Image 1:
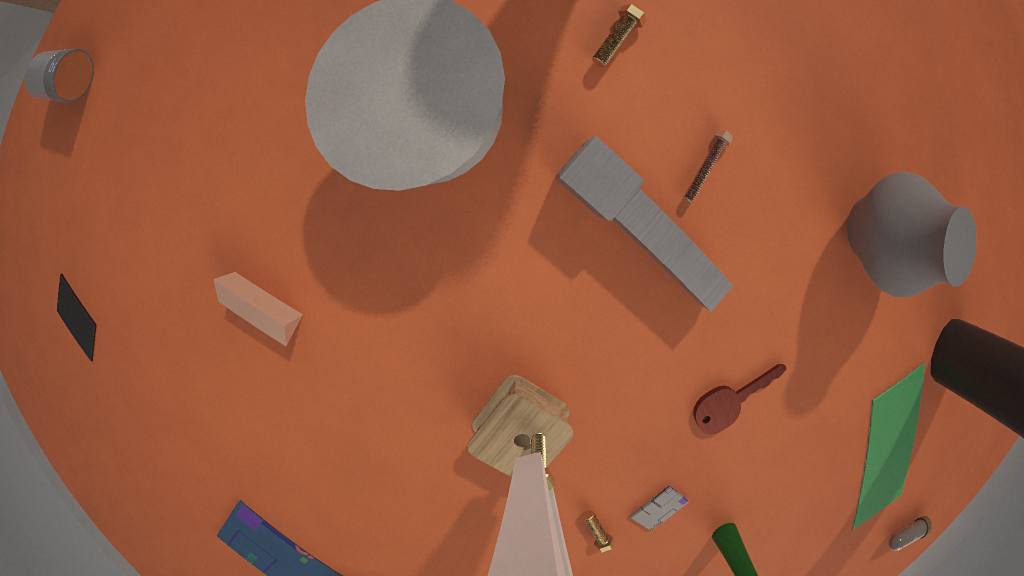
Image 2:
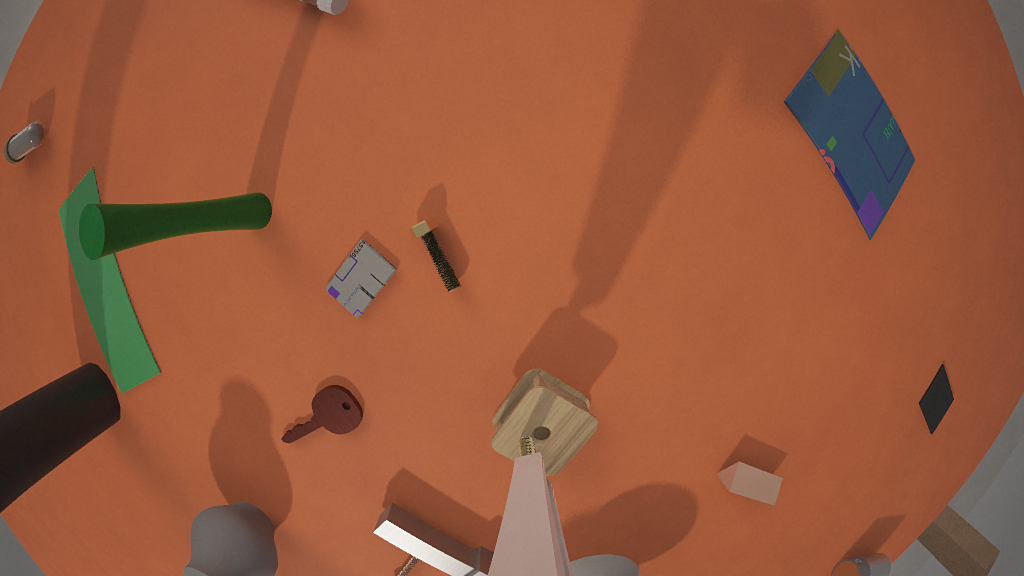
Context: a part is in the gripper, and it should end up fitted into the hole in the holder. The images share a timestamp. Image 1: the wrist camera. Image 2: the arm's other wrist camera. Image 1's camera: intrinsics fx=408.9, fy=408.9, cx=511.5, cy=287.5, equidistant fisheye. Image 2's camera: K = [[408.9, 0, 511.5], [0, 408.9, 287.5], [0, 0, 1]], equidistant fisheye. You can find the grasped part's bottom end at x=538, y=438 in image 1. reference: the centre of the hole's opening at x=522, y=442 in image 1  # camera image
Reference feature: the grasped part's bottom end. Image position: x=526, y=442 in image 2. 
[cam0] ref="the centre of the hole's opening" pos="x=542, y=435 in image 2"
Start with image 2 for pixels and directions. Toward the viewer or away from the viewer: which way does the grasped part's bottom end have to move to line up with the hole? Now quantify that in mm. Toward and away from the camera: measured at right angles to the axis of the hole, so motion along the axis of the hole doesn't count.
toward, 1.7 mm
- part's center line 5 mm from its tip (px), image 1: x=538, y=446
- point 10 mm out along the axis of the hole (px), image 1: x=522, y=457
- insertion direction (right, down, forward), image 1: [0.03, -0.23, 0.97]
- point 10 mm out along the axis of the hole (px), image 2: x=544, y=449
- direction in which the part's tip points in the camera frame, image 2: [-0.05, -0.20, 0.98]
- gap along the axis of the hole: 1.1 mm
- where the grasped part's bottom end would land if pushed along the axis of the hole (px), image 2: x=526, y=440
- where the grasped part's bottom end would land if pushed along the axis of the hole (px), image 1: x=538, y=437
